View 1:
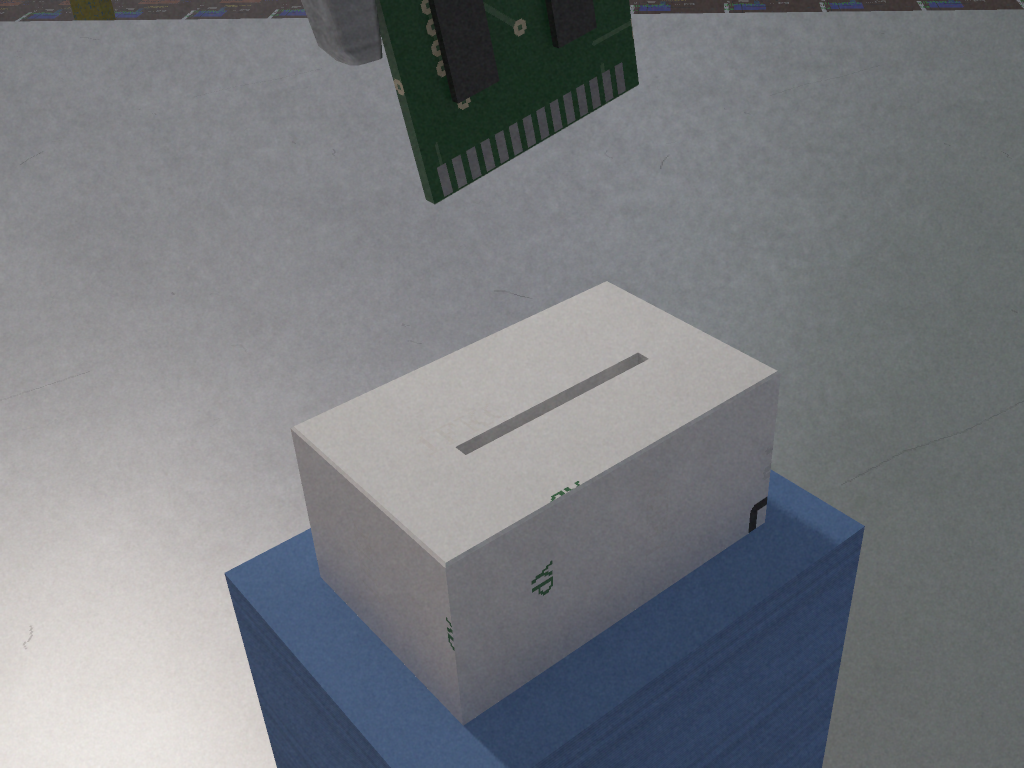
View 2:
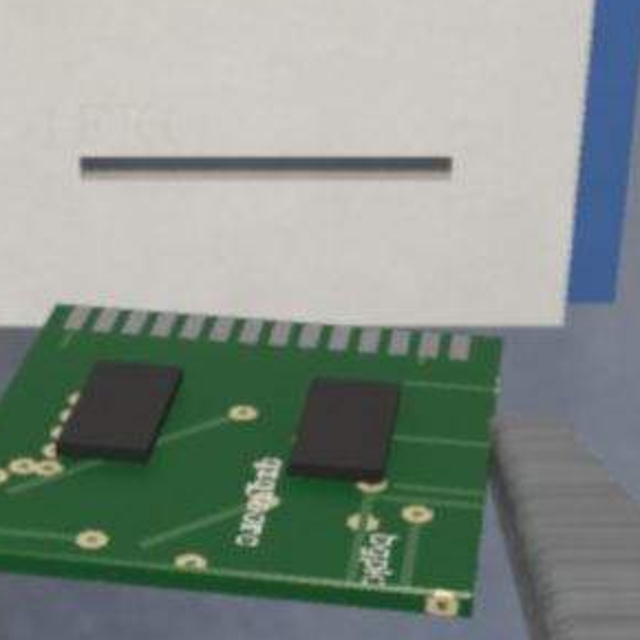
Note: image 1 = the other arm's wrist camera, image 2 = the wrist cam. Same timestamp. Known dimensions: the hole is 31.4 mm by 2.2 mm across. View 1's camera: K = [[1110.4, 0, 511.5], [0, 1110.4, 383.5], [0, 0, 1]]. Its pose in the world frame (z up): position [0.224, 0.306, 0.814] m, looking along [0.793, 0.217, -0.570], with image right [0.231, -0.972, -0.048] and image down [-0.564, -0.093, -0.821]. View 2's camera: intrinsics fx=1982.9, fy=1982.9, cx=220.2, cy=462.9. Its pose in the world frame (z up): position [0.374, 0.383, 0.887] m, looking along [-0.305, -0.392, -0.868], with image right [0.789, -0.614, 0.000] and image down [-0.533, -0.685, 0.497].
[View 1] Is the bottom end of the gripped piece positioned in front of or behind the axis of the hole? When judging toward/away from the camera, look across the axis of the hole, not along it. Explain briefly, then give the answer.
View 1: leading end at [537, 141], hole at [556, 400]
View 2: leading end at [276, 329], hole at [266, 168]
Let g be the gap along the axis, d the offset away from view 1's camera, and s the offset to the right in view 1
s ≈ -1.3 mm
In view 1 it looks 29.5 mm out along the axis: 0.81 g + 0.58 d = 29.5
In view 2 it looks 10.9 mm out along the axis: 0.36 g - 0.68 d + 0.63 s = 10.9
Solving: g = 35.4 mm, d = 1.5 mm
Answer: Behind
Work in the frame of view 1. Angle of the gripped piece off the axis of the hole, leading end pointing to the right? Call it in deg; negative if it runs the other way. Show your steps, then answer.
Leading end at [537, 141]
10 mm back along its center line: [521, 59]
If it were straight, that would be at [534, 53]
The difference has a component of 12.5 px to the left
At about 9.27 px/mm, that's 12.5 / 9.27 = 1.3 mm
Its back end leans asin(1.3 / 10) = 7° that way, so its leading end points to the right
Answer: +7
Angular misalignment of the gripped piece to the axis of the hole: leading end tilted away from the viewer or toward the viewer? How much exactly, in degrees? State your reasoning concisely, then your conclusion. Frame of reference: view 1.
Leading end at [537, 141]
10 mm back along its center line: [521, 59]
If it were straight, that would be at [534, 53]
The difference has a component of 3.3 px toward the viewer
At about 3.04 px/mm, that's 3.3 / 3.04 = 1.1 mm
Its back end leans asin(1.1 / 10) = 6° that way, so its leading end points away from the viewer
Answer: Away, 6 degrees
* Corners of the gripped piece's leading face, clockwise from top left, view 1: [426, 201], [629, 82], [639, 85], [434, 205]
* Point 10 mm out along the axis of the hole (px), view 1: [554, 335]
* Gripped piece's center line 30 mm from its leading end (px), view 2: [195, 562]
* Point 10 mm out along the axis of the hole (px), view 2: [268, 214]
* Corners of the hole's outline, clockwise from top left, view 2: [79, 156], [452, 156], [451, 180], [80, 180]
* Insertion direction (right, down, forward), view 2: [0.00, -0.50, 0.87]
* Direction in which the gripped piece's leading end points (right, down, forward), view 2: [0.17, -0.49, 0.86]
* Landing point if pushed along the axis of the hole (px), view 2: [266, 145]
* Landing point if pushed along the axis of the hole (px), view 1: [546, 394]
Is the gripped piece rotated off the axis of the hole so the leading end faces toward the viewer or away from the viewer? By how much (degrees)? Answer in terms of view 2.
Away, 1 degree
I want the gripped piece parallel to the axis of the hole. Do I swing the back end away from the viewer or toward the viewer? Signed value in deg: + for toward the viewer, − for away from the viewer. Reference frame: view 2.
-1
